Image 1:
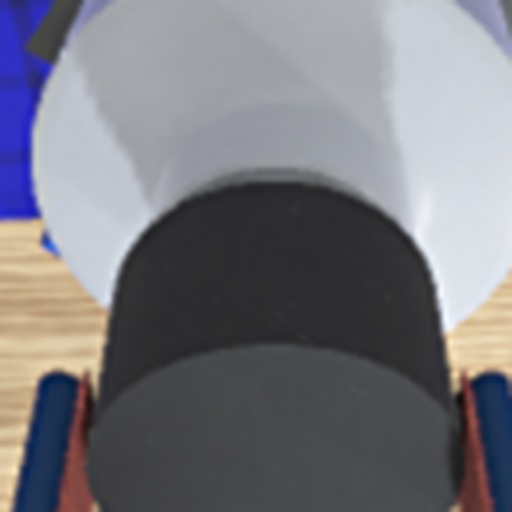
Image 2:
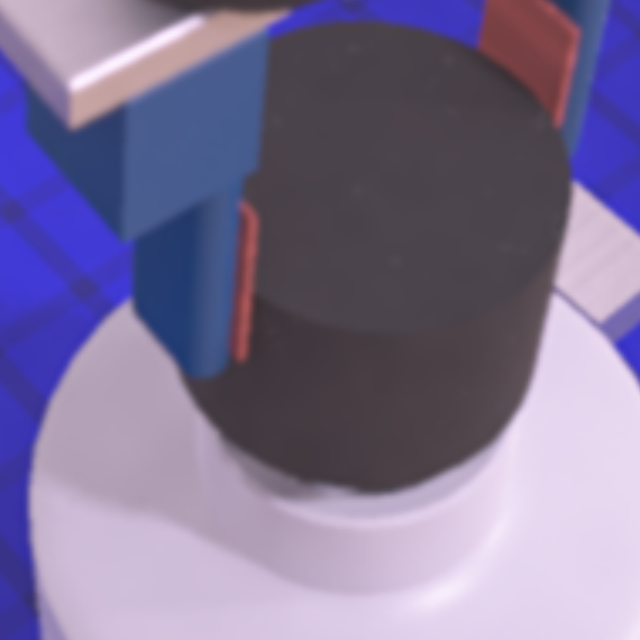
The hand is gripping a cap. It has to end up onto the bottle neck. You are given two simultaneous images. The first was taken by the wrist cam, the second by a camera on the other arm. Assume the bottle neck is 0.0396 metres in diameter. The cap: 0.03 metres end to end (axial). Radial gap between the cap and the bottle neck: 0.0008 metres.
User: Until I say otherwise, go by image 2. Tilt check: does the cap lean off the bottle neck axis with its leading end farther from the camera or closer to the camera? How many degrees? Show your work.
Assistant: If it were straight, the cap would be seen about 35° from end-on
It's seen about 36° from end-on
Its rear end leans 36 - 35 = 1° farther from the camera, so its leading end points closer to the camera
Final answer: Closer, 1 degree
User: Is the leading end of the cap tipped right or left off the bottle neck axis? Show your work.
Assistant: Leading end at (353, 327)
20 mm back along its center line: (367, 222)
If it were straight, that would be at (359, 223)
The difference has a component of 8.2 px right
At about 8.79 px/mm, that's 8.2 / 8.79 = 0.9 mm
Its rear end leans asin(0.9 / 20) = 3° that way, so its leading end points left
Final answer: Left
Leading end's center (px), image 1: (275, 313)
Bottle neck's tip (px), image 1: (279, 279)
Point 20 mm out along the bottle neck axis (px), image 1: (272, 375)
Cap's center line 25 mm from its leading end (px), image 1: (275, 451)
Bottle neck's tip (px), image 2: (359, 378)
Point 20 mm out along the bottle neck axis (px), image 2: (365, 279)
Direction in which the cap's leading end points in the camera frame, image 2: [-0.07, 0.75, 0.66]
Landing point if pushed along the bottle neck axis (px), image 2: (351, 371)
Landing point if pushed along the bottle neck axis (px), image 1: (277, 271)
